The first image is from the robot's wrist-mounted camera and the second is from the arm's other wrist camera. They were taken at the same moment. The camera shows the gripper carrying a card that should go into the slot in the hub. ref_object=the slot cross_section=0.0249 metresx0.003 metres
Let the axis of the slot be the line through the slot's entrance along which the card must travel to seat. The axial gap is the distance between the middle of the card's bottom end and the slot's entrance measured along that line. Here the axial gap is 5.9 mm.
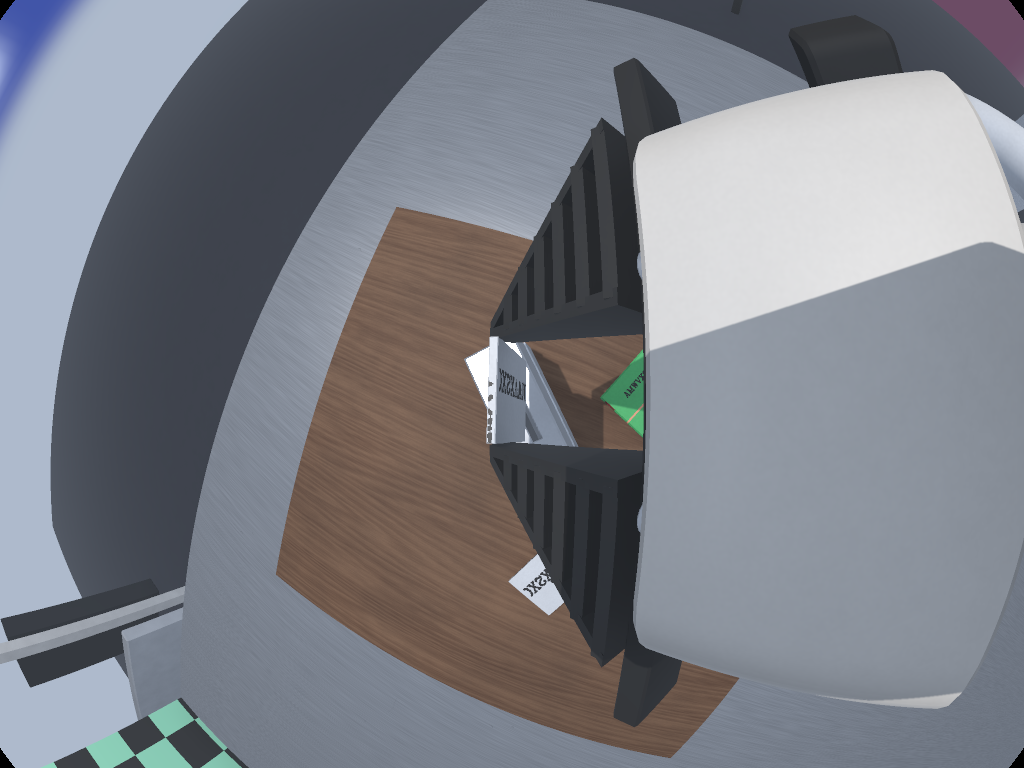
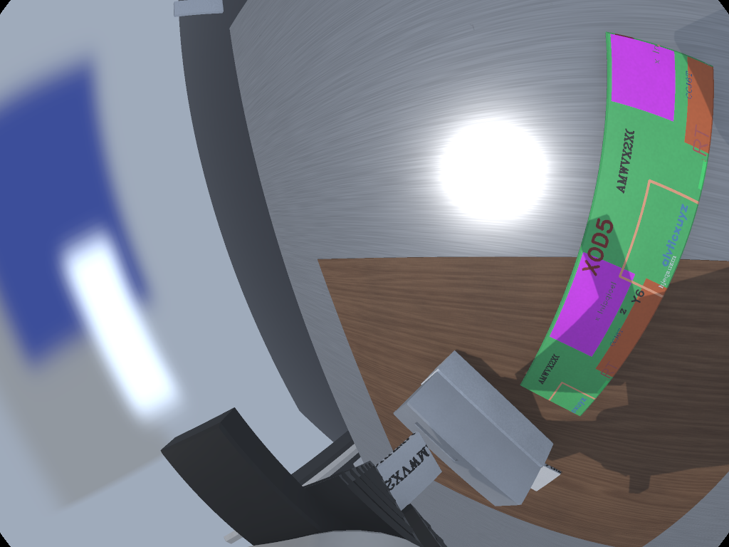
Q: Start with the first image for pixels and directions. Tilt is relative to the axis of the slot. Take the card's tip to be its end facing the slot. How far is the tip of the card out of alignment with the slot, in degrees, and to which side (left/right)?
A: 2 degrees, right
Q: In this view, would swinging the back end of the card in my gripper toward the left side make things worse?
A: Yes
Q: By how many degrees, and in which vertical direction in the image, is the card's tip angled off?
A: 4° down
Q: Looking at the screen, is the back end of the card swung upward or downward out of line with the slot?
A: upward
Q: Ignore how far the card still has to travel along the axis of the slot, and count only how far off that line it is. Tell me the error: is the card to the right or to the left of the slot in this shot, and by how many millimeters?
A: To the right, 2 millimeters
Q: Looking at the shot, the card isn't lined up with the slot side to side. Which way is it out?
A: Right
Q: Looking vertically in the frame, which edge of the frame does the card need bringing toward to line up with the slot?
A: The bottom edge
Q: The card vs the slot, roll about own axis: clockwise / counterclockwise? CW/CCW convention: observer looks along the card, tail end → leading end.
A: Clockwise
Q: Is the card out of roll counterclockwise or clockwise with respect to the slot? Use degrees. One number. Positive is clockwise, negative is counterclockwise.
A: 26
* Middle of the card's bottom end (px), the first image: [522, 401]
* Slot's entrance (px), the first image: [520, 404]
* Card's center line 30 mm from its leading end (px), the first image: [494, 390]
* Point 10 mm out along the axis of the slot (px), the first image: [514, 404]
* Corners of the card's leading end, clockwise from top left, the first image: [519, 361], [526, 361], [525, 441], [518, 441]
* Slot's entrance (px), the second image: [436, 442]
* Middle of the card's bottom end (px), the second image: [429, 452]
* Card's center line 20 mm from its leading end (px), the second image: [393, 485]
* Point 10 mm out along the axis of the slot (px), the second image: [421, 459]
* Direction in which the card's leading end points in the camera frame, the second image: [0.75, -0.36, 0.55]
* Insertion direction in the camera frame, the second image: [0.71, -0.41, 0.58]
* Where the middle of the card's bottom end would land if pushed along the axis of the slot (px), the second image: [438, 442]
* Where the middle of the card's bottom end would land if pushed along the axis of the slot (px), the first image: [525, 401]
